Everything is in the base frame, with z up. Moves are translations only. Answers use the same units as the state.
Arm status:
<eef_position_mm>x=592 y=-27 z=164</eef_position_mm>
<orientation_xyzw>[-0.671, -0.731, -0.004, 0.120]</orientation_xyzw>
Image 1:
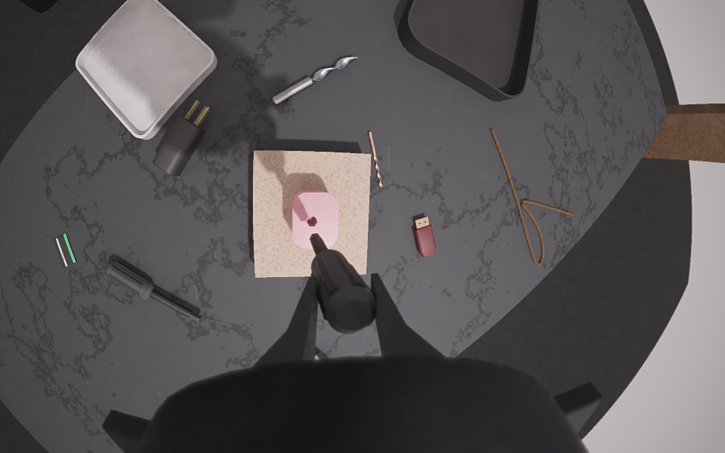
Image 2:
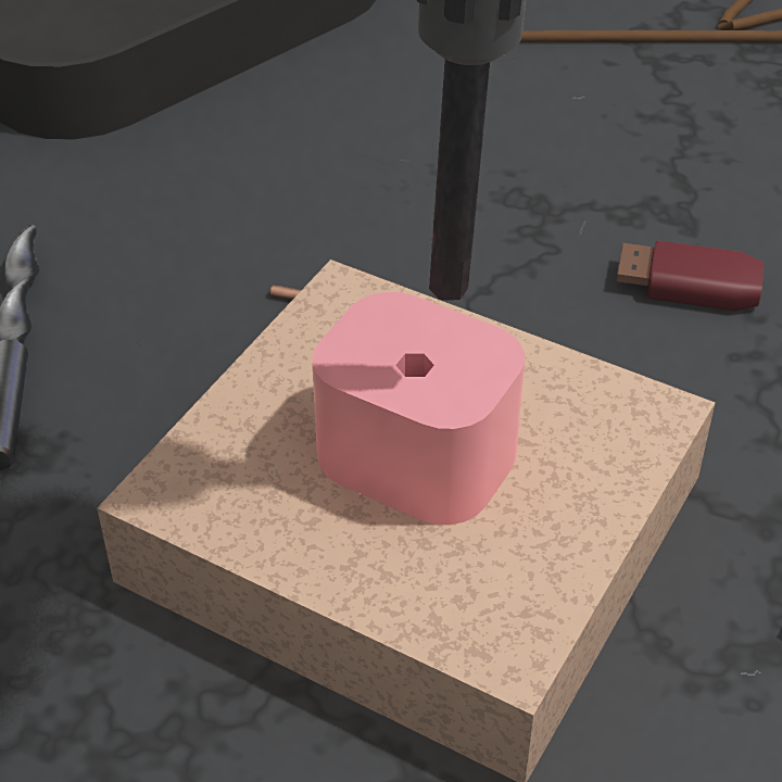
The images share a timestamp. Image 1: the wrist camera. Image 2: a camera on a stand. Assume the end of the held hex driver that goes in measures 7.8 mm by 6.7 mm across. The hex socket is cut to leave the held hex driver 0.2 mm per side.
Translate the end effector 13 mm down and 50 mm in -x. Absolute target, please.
x=542 y=-27 z=151
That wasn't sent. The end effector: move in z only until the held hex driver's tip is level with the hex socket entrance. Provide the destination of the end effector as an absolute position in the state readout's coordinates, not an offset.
x=592 y=-27 z=140
